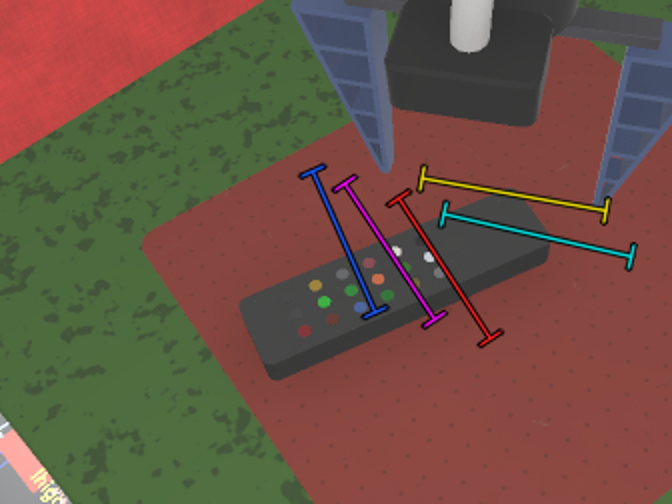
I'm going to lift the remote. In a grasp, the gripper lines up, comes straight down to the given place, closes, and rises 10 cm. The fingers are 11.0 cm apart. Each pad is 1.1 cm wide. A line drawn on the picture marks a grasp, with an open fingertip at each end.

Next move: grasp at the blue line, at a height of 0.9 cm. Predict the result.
A finger hits the remote on the way in.
